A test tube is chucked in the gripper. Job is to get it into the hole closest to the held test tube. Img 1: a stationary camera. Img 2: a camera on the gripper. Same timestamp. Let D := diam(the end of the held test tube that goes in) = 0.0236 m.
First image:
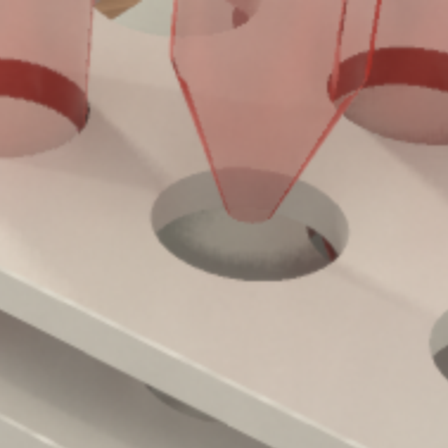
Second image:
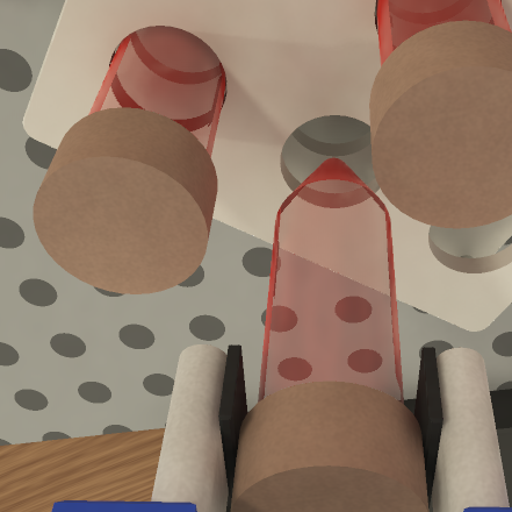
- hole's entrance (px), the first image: (249, 223)
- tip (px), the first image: (249, 209)
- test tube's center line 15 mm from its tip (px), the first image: (263, 103)
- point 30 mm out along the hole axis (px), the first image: (278, 4)
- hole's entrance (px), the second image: (334, 163)
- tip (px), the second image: (333, 169)
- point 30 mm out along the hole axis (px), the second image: (333, 249)
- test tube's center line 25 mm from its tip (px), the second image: (332, 239)
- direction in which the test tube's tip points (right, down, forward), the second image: [0.02, -0.68, 0.73]
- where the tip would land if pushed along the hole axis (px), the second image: (333, 164)
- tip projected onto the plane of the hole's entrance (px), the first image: (247, 223)
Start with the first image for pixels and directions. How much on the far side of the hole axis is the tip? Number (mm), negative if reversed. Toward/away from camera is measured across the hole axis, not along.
-0.1
